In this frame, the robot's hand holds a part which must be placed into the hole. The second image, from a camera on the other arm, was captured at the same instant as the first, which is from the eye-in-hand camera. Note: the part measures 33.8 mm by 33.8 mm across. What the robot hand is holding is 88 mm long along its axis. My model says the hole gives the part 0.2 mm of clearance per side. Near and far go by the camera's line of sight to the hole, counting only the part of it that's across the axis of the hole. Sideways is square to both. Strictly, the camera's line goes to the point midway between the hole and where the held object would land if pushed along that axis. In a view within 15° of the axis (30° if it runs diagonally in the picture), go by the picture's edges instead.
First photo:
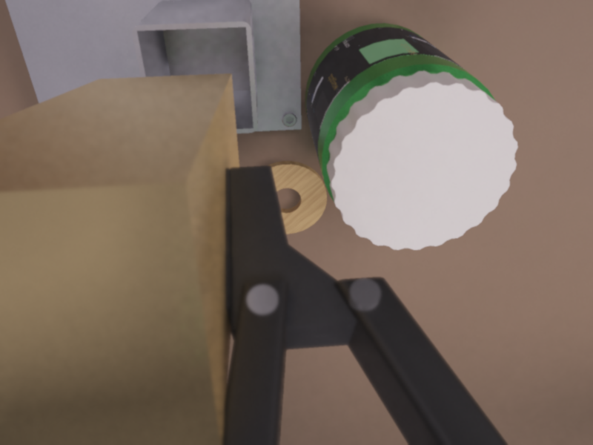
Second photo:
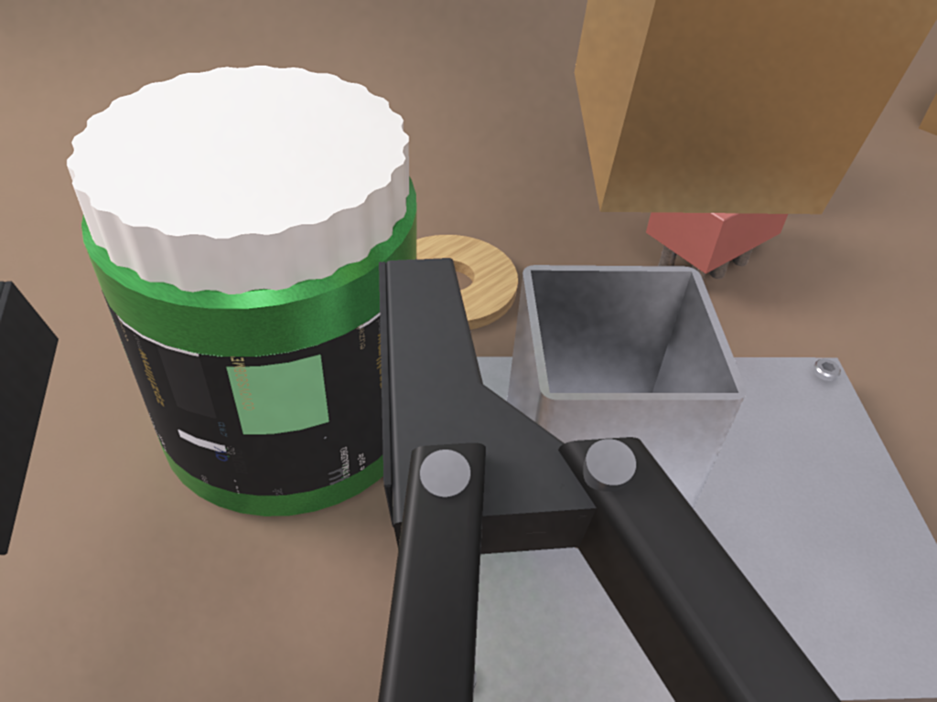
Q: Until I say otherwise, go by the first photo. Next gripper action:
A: Tilt the part's back end 4 degrees to the right and 9 degrees further from the camera, pivoting on its tip. Move the part 1.6 mm to the right and 4.9 mm nearer to the camera. Then slide it straight in.
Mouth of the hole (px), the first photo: [198, 82]
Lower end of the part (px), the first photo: [174, 140]
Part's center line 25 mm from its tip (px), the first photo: [157, 167]
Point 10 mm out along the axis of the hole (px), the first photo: [196, 92]
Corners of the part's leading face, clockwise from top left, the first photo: [99, 78], [231, 73], [241, 195], [122, 201]
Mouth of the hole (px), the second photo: [626, 326]
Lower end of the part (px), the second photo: [689, 138]
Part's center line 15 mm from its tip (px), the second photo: [718, 56]
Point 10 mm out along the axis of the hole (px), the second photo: [637, 287]
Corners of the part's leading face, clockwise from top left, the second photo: [574, 72], [764, 76], [821, 214], [600, 211]
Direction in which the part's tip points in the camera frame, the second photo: [-0.05, 0.57, 0.82]
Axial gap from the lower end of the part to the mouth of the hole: 38.5 mm
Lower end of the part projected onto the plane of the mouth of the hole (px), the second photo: [640, 313]
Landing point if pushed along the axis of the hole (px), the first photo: [190, 94]
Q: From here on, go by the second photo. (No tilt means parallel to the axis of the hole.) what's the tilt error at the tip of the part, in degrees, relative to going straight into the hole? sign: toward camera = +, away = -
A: -9°
